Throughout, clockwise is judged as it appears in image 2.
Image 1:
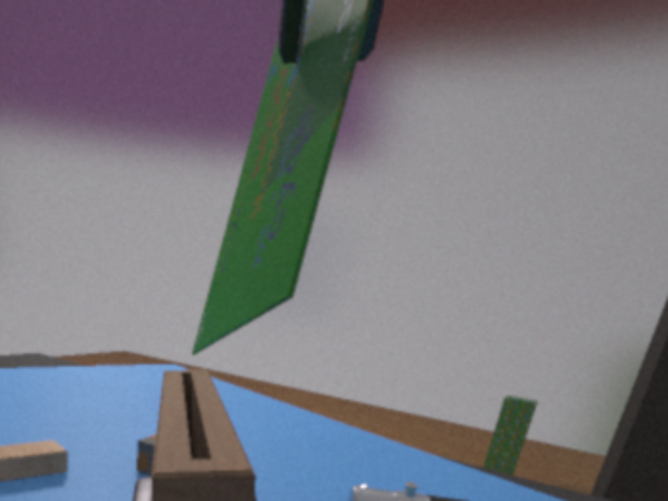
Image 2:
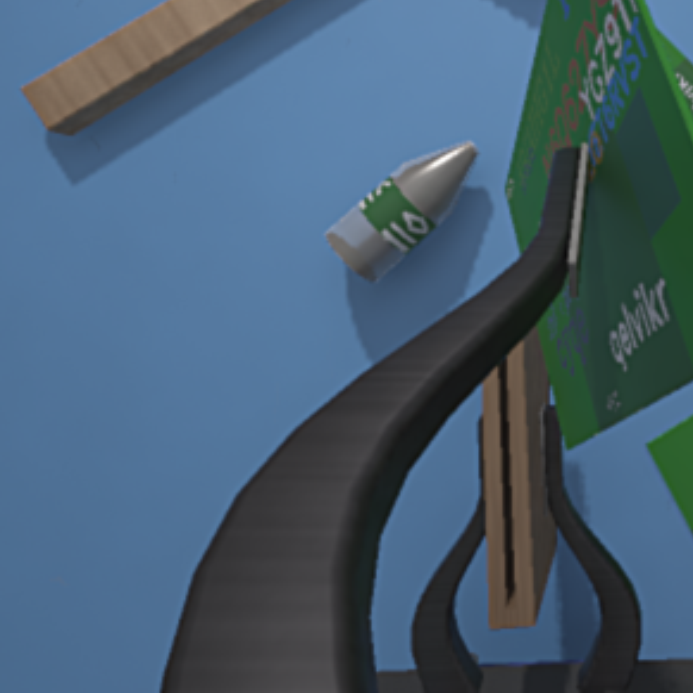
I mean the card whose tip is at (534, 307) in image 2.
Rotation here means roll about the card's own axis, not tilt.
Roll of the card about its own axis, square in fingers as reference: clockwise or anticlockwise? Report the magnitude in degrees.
anticlockwise, 18 degrees
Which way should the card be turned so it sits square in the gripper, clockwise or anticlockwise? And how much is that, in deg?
clockwise, 18 degrees
